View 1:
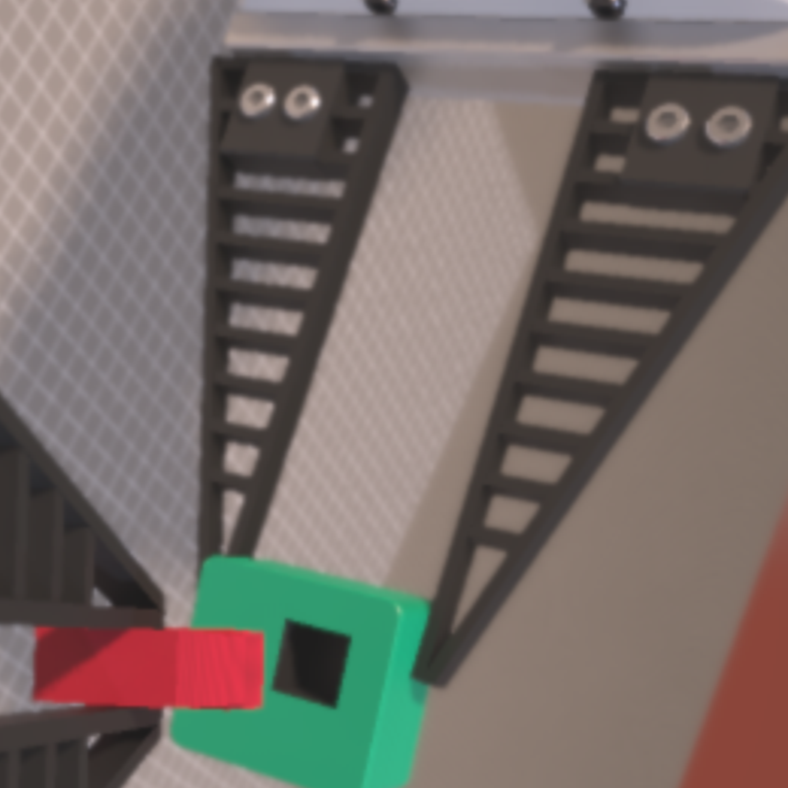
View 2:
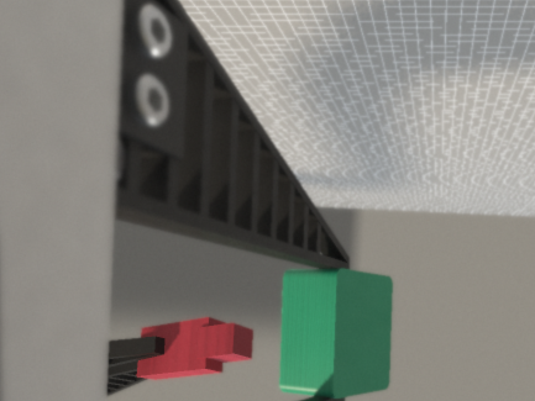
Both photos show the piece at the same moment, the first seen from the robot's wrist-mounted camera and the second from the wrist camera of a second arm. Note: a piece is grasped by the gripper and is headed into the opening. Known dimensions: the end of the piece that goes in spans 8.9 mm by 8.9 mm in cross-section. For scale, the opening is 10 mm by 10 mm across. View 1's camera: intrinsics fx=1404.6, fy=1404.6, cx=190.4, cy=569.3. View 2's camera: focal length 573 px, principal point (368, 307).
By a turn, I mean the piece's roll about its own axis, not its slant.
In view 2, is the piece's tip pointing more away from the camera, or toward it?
toward
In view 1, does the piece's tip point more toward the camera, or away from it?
away
